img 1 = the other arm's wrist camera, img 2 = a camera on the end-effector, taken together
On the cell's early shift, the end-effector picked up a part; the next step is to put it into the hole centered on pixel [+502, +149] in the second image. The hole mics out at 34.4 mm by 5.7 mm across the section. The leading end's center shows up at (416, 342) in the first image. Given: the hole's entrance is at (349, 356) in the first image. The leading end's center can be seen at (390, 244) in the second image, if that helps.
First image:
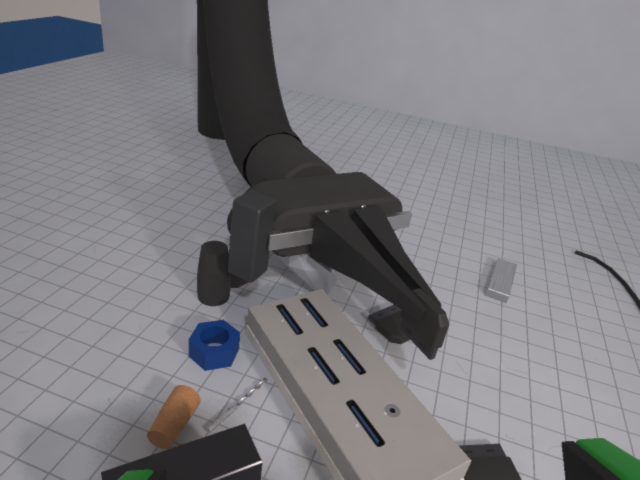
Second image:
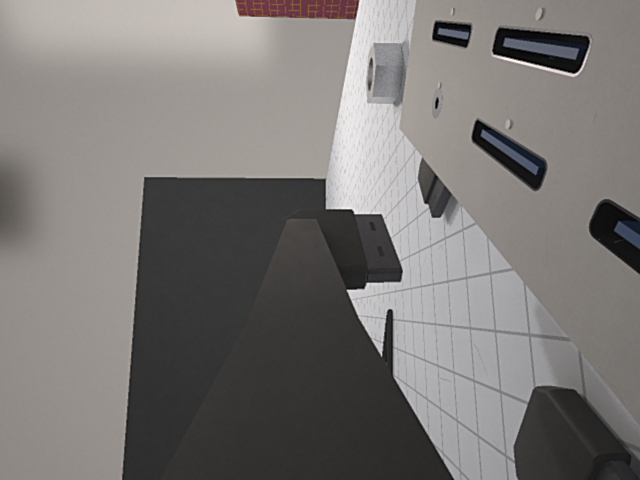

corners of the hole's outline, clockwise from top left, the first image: (332, 341), (339, 338), (366, 372), (359, 375)
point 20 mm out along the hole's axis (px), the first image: (353, 334)
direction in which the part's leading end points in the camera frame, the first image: [-0.13, 0.85, 0.50]
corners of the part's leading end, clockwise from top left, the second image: (381, 212), (403, 269), (401, 284), (380, 225)
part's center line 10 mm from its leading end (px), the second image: (359, 245)
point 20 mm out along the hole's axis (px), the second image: (415, 148)
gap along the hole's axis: 16.9 mm
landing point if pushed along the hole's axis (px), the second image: (441, 244)
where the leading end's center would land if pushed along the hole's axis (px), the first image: (411, 360)
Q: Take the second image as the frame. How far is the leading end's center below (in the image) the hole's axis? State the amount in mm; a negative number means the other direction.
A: 25.5
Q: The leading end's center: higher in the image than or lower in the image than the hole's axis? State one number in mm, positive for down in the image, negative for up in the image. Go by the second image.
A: 25.5
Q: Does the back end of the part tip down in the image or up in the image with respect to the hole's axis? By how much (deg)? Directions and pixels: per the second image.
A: down, 1 deg
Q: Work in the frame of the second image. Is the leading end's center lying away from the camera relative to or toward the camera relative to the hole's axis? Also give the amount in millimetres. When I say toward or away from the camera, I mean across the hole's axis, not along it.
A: away, 35.3 mm
